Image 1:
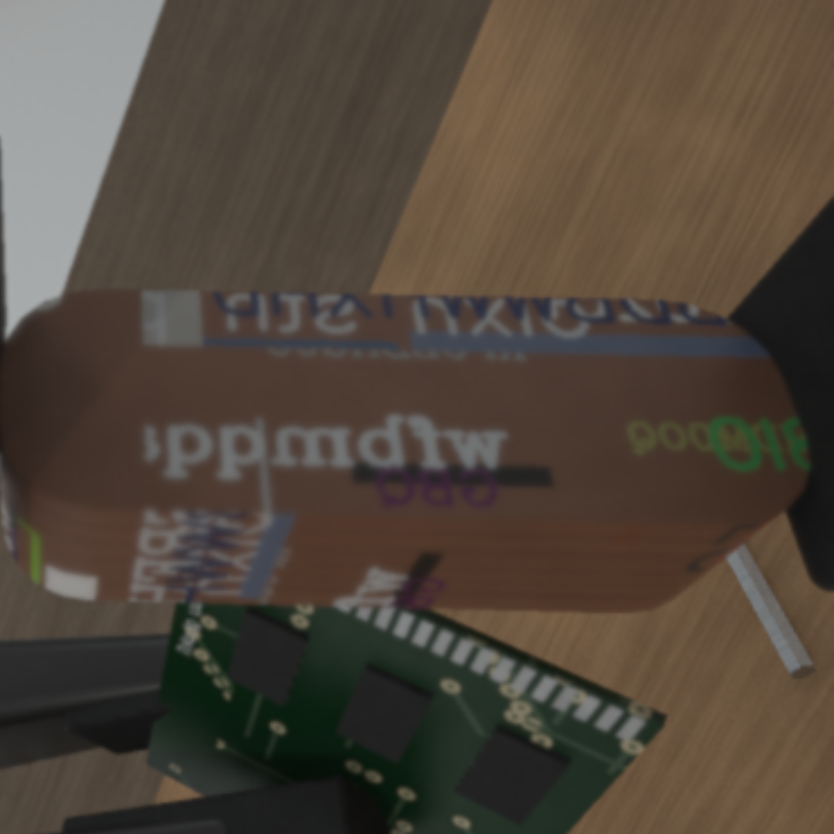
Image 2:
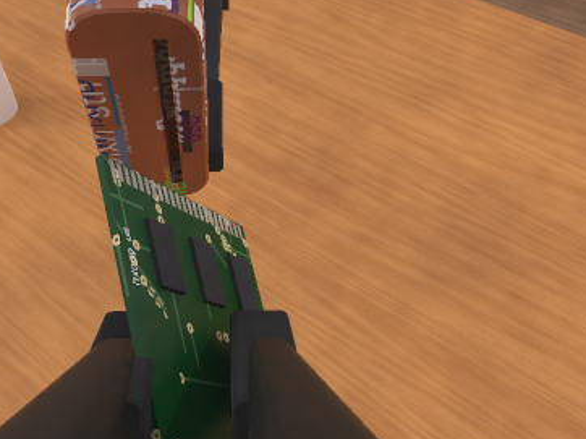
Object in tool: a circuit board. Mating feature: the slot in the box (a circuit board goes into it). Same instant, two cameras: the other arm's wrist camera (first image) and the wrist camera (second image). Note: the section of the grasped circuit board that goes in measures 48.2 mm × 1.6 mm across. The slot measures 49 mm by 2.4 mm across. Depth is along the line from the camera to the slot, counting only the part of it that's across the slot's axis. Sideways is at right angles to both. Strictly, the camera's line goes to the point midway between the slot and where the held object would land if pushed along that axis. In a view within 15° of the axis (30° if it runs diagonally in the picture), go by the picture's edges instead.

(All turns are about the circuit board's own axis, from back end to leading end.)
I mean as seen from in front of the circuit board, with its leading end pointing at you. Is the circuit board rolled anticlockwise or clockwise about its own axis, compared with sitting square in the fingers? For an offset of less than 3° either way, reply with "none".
Clockwise
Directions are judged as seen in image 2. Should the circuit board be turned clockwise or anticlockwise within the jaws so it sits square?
Clockwise
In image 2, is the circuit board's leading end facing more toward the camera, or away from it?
Away
